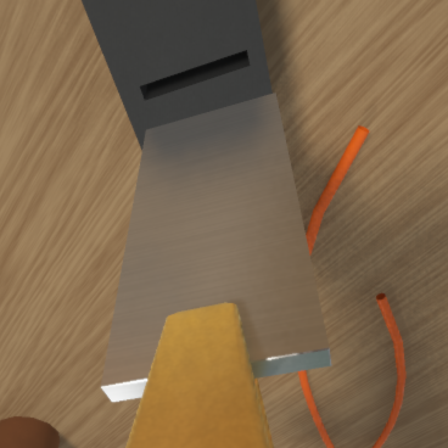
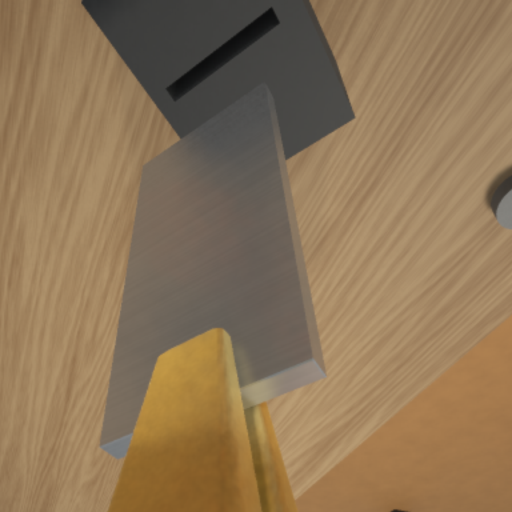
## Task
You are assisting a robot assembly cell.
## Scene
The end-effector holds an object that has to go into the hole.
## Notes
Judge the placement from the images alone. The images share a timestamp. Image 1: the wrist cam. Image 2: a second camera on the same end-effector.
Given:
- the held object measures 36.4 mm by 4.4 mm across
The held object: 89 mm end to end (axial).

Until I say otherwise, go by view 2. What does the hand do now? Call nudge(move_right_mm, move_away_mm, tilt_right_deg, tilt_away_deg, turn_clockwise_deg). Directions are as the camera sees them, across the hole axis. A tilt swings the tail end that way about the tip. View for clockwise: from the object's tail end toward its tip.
nudge(4.2, -2.9, 0, 2, -1)
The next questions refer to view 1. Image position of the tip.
(211, 119)
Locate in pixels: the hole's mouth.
(194, 76)
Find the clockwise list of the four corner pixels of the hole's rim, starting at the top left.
(139, 86), (246, 49), (250, 65), (144, 100)
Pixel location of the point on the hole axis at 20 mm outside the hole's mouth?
(193, 99)
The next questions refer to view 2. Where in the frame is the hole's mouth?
(220, 57)
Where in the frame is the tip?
(205, 133)
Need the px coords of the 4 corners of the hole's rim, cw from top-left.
(165, 88), (271, 6), (280, 23), (174, 102)
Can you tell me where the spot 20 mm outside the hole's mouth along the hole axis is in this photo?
(220, 88)
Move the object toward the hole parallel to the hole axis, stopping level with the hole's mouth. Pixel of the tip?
(206, 68)
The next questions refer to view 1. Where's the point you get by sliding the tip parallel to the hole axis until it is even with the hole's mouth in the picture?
(208, 70)
